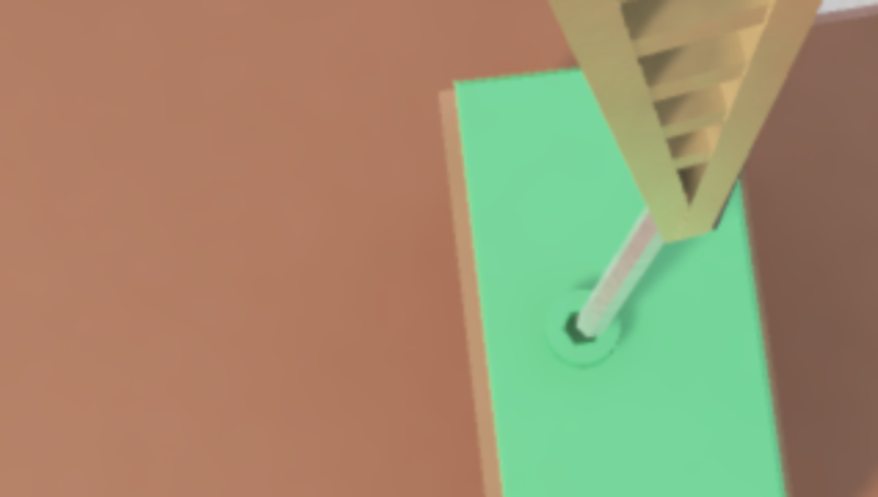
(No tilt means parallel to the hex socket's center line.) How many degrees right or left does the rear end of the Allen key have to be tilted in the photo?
12° left.
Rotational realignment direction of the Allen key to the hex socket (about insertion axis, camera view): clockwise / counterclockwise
clockwise
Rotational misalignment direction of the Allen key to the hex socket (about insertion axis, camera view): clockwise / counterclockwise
counterclockwise
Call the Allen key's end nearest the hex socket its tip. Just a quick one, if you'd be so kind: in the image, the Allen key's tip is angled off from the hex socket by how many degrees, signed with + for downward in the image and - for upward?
+11°
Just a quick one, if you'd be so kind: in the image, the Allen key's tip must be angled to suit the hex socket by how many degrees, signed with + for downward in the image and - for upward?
-11°
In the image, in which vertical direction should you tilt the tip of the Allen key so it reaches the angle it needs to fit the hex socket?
Up
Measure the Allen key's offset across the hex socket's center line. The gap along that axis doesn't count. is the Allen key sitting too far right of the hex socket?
yes
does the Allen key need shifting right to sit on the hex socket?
no
